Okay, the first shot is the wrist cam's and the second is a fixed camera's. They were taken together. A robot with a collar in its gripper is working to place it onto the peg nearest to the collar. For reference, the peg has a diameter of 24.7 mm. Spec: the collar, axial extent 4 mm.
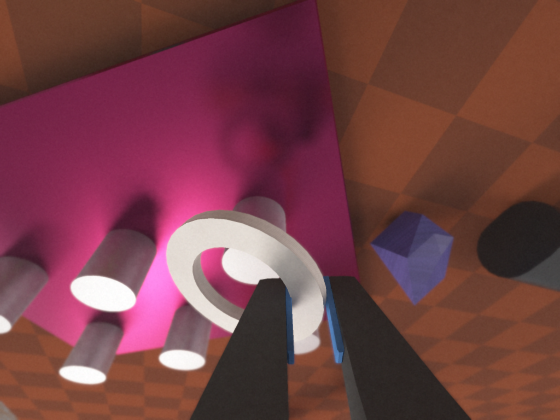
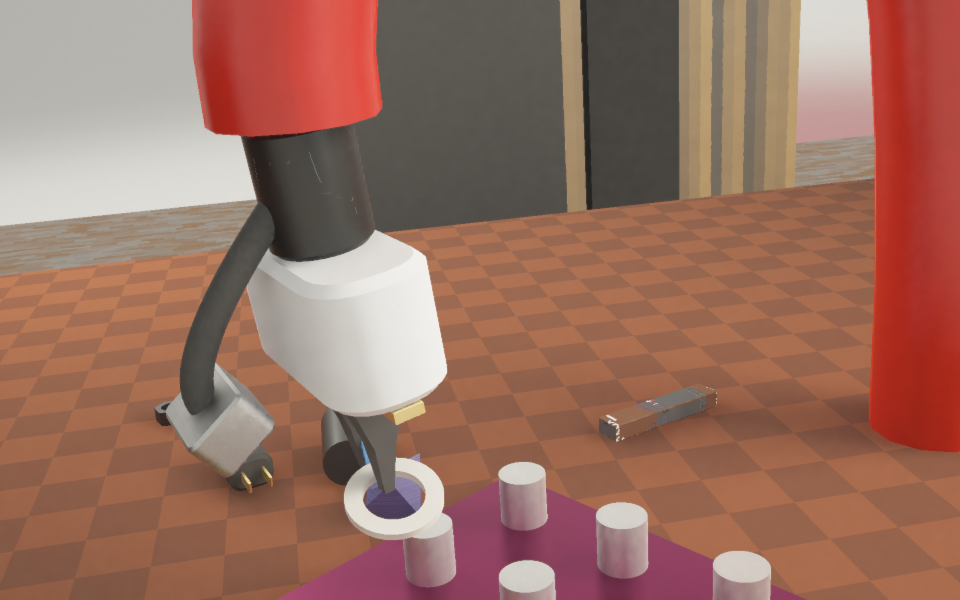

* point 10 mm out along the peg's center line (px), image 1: x=253, y=286
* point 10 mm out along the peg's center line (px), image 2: x=425, y=506
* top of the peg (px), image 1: x=255, y=264
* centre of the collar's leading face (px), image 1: x=245, y=278
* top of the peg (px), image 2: x=426, y=524
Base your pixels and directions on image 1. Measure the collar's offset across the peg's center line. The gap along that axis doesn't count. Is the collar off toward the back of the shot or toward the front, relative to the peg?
Toward the front
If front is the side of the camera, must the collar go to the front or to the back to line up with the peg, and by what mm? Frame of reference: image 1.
To the back, 15.6 mm.
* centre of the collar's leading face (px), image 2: x=394, y=500
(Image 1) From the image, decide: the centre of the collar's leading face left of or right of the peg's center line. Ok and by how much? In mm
2.5 mm left
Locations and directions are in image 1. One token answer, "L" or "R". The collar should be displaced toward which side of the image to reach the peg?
R
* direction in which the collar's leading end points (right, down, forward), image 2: [-0.03, 0.78, 0.62]
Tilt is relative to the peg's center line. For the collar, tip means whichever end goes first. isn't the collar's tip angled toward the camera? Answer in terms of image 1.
no
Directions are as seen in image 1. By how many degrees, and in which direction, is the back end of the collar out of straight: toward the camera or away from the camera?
2.6°, toward the camera
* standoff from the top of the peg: 18.7 mm
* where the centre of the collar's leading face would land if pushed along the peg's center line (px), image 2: x=397, y=535
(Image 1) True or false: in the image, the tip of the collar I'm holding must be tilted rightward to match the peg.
False
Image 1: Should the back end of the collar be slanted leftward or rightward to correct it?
It should be slanted rightward.
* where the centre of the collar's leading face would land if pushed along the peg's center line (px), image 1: x=250, y=234
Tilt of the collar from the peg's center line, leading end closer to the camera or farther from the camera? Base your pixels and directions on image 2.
farther
